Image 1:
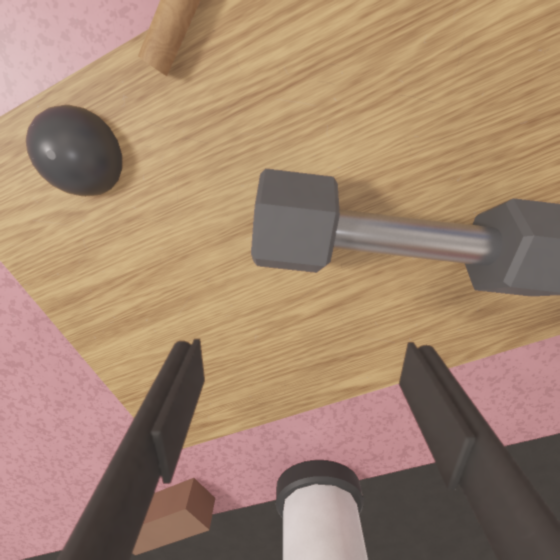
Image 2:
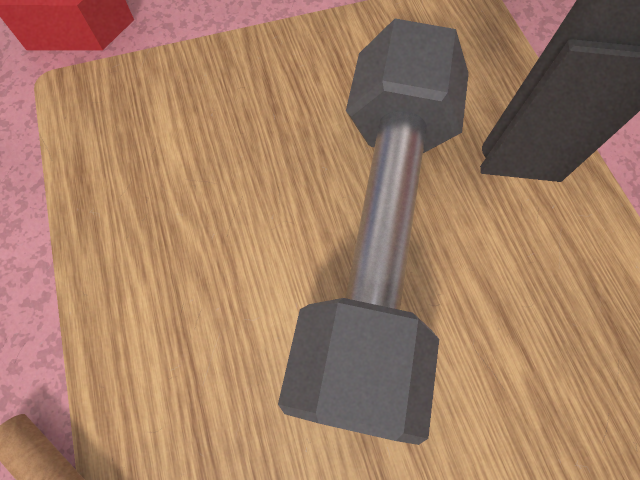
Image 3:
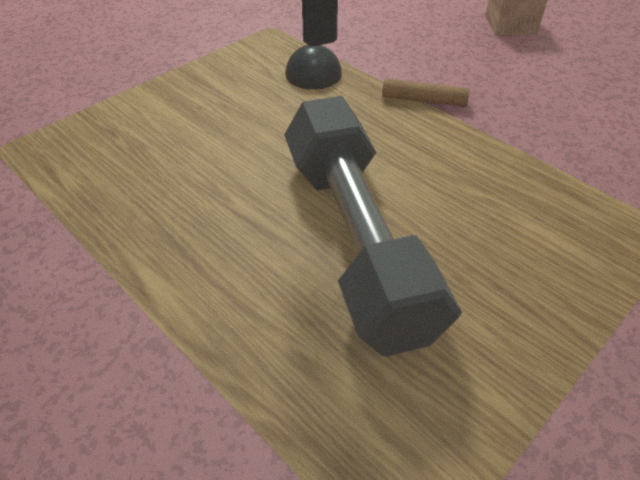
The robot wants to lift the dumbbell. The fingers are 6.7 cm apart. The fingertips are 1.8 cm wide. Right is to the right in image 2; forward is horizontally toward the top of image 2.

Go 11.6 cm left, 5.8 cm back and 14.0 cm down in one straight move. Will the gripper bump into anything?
Yes
